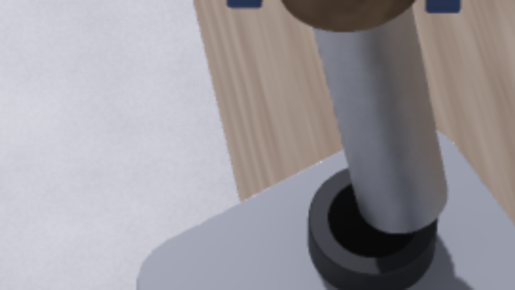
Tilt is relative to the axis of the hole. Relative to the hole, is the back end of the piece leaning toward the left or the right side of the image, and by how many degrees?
Toward the left side, 10 degrees
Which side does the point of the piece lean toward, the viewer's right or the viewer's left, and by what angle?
The viewer's right, 10°
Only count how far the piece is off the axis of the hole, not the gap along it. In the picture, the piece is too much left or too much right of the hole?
Too much right
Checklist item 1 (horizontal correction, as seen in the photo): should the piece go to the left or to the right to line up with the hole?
Left
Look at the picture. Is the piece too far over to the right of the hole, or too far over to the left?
right
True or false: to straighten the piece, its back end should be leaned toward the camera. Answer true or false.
true
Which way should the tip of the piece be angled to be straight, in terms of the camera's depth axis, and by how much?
Away from the camera, 5°
